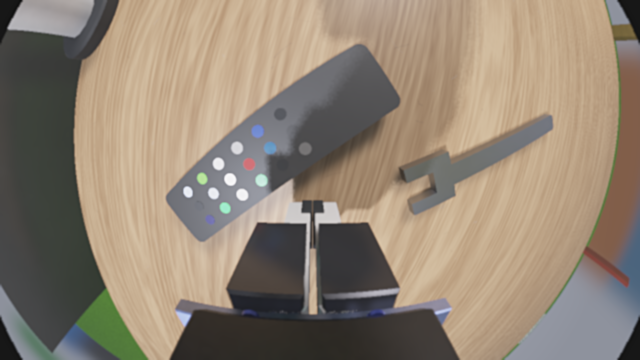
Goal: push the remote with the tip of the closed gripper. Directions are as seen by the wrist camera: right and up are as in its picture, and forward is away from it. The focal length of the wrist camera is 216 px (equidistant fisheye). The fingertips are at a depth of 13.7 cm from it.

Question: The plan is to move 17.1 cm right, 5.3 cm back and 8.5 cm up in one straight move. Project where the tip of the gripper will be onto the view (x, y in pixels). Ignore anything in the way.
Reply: (548, 97)

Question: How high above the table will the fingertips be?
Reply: 4.6 cm

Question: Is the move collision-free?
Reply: Yes

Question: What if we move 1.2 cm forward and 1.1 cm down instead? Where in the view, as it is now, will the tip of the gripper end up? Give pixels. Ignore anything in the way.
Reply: (313, 230)
